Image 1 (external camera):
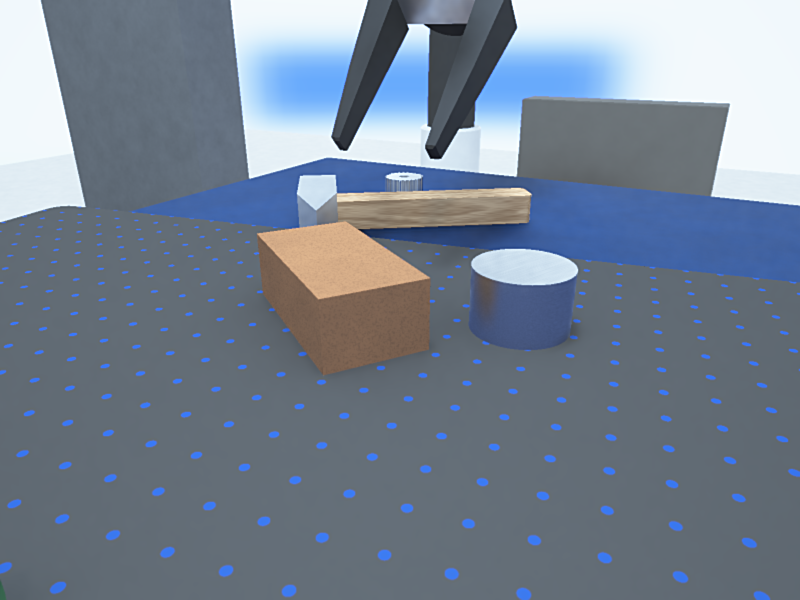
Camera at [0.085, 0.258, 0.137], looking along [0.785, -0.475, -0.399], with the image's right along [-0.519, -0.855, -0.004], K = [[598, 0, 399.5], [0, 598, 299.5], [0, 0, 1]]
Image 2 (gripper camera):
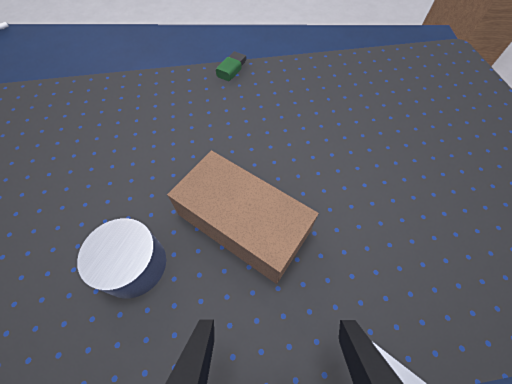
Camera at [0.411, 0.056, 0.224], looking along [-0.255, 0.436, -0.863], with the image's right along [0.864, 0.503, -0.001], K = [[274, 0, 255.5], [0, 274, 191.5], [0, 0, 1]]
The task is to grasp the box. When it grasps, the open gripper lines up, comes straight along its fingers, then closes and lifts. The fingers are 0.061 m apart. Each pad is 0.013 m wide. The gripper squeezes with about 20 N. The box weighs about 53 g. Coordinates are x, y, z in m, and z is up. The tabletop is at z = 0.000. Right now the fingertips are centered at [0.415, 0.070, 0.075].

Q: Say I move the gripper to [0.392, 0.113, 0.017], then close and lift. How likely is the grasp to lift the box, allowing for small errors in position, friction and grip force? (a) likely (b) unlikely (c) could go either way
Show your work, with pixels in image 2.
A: Open fingertips: [232, 262] and [312, 263]
Their height above the table: 0.017 m
Way in: clear.
The fingers overlap it by 0.023 m from their tips.
They meet a corner or a slope.
That's too steep for friction to hold.
Answer: b

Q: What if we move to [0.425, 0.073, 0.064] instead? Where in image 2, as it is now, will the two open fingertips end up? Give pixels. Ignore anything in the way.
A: [237, 334] and [355, 335]

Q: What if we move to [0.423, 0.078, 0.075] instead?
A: [238, 322] and [361, 322]

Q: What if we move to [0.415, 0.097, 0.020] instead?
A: [246, 296] and [333, 296]

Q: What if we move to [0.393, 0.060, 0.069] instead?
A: [169, 322] and [288, 323]

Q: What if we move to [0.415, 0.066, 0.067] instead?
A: [211, 336] and [332, 337]

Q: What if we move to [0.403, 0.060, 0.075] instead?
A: [183, 333] and [309, 334]
